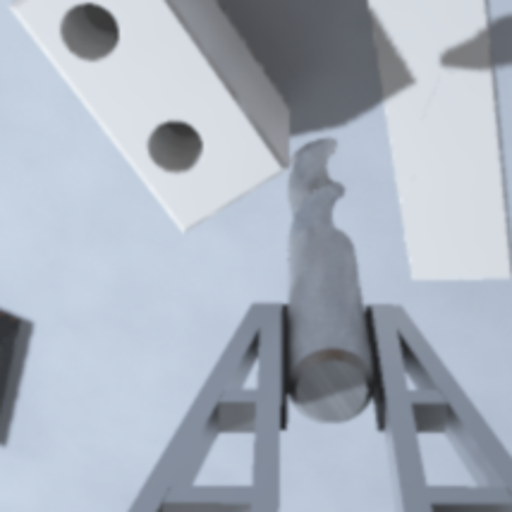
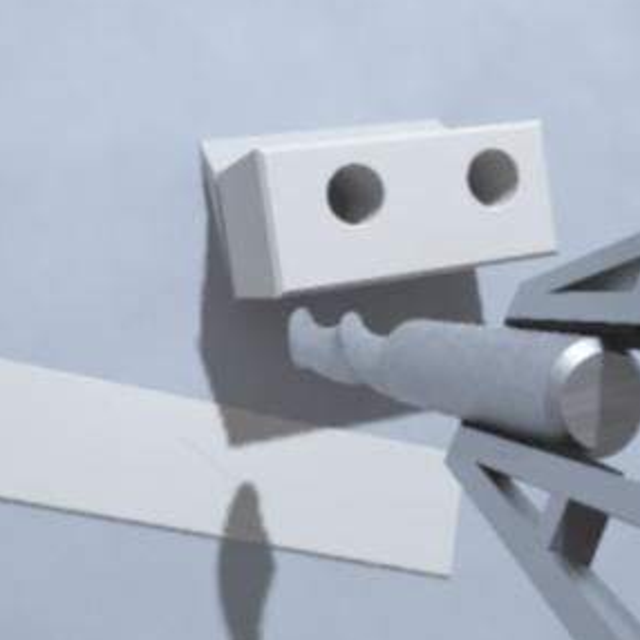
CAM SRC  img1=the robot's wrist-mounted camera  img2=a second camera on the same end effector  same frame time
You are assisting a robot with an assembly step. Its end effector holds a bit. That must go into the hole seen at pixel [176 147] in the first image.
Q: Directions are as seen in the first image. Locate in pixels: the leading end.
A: (313, 153)

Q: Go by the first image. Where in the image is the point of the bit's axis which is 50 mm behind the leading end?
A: (320, 234)

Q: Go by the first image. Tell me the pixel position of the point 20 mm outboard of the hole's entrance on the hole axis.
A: (167, 177)

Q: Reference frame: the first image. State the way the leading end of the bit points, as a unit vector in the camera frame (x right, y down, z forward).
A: [-0.04, -0.42, 0.91]

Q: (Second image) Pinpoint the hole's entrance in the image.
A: (356, 195)

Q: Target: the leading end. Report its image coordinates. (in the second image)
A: (302, 337)

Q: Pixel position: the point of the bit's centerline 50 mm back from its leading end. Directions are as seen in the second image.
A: (393, 356)

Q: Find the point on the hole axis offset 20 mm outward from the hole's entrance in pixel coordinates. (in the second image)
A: (387, 185)

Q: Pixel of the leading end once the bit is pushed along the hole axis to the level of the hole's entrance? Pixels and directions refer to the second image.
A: (295, 336)

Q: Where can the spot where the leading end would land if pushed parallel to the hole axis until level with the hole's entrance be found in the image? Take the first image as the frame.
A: (313, 145)

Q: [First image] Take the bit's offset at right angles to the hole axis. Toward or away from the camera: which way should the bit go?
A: Away from the camera

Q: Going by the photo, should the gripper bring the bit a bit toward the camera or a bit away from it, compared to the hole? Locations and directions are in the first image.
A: A bit away from the camera, 4.6 mm.

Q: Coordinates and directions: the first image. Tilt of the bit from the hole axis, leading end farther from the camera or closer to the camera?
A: farther

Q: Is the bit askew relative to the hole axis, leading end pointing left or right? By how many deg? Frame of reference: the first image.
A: 0°

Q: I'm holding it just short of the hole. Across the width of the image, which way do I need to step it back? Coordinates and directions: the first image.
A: To the left.

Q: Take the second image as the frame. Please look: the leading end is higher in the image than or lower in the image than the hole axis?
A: lower

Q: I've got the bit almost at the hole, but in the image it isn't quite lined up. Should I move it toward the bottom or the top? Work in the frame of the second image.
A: top
